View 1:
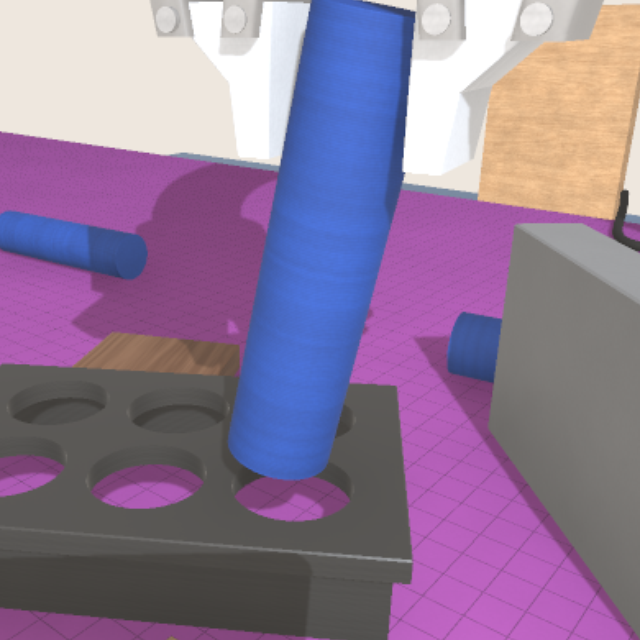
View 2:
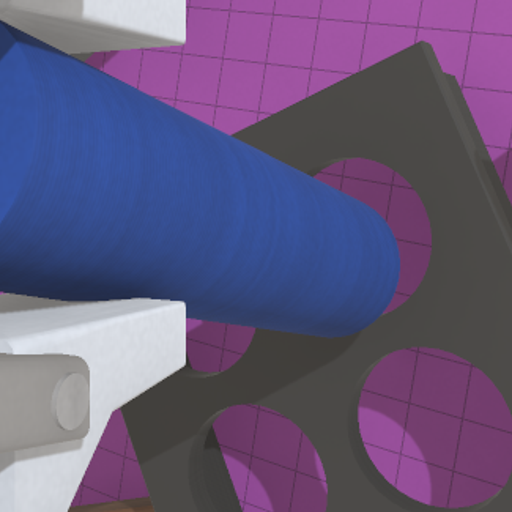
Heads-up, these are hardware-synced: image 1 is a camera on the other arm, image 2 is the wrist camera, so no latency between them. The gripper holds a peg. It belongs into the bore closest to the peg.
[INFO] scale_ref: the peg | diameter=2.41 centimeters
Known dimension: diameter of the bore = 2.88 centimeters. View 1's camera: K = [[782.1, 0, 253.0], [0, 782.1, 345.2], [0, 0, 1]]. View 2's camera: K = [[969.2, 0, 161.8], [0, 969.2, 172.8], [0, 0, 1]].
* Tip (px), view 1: [278, 447]
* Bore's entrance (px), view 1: [292, 485]
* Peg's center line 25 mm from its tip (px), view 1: [299, 355]
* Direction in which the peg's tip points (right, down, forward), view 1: [-0.17, 0.87, 0.46]
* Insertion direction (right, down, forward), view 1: [0.00, 0.92, 0.38]
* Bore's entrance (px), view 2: [350, 238]
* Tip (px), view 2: [330, 265]
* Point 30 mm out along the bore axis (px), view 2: [280, 249]
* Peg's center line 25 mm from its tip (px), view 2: [269, 246]
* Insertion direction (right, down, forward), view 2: [0.52, 0.00, 0.86]
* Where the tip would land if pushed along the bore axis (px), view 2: [348, 261]
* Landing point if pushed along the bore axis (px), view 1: [277, 479]

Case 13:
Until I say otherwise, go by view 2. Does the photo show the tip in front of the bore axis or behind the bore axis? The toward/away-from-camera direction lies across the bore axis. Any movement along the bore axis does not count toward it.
Behind

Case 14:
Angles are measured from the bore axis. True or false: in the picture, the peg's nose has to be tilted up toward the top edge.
True

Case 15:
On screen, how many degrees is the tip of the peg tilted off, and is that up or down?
11°, down

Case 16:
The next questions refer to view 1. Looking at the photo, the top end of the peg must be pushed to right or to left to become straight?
left

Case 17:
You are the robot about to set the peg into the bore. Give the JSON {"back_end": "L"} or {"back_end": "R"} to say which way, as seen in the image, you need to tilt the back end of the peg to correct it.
{"back_end": "L"}
